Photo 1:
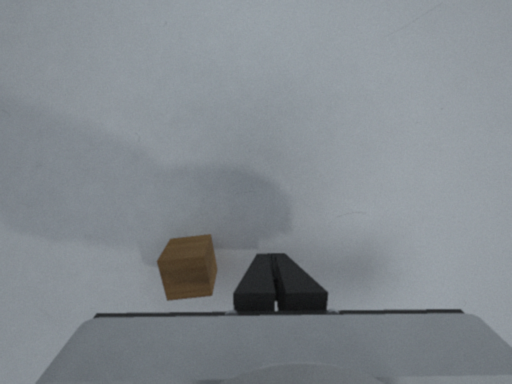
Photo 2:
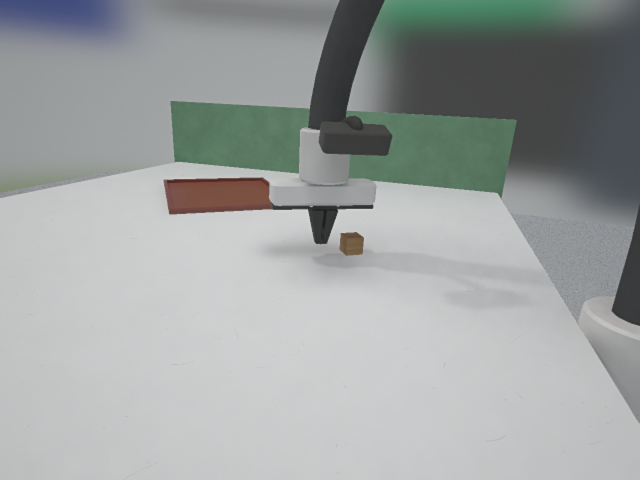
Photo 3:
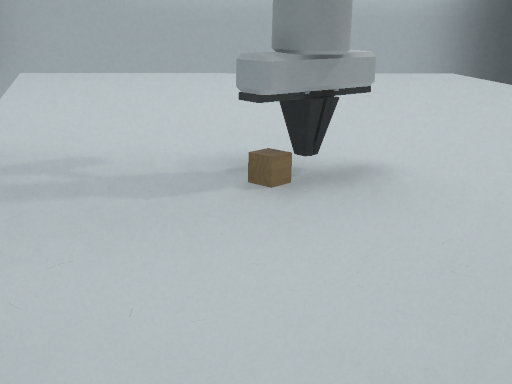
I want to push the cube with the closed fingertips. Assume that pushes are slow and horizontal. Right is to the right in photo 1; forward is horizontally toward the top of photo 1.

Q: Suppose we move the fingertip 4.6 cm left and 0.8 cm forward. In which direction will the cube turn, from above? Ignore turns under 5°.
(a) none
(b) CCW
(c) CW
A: b
